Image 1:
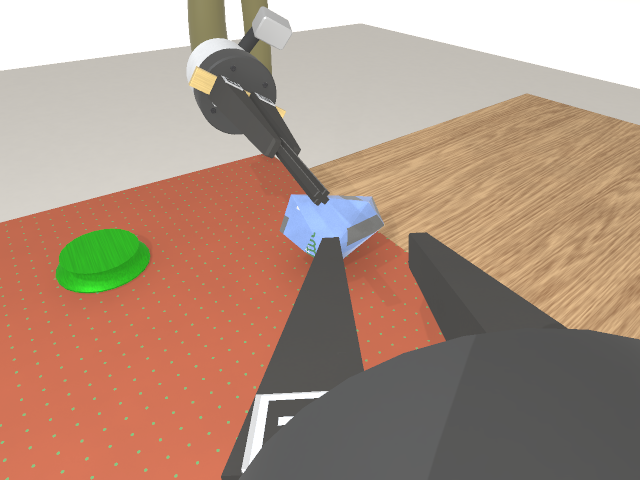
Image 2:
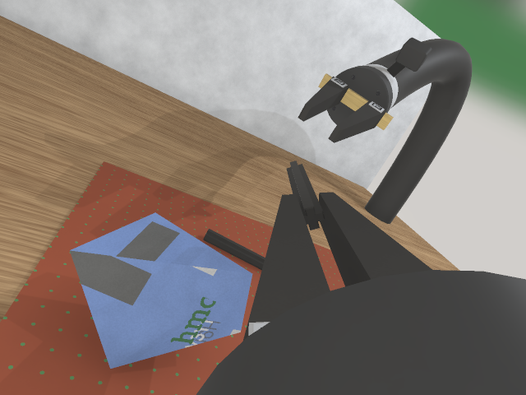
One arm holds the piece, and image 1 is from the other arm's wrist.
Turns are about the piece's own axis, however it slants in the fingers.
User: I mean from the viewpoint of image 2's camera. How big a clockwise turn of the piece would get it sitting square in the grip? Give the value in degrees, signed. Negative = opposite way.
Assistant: +14
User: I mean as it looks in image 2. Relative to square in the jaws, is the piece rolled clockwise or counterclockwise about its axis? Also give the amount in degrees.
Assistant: counterclockwise, 14 degrees
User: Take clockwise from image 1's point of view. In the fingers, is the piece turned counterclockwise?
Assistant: no
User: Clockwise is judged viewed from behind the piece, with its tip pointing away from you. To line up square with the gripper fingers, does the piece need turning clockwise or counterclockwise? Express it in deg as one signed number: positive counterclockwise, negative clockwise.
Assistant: -14
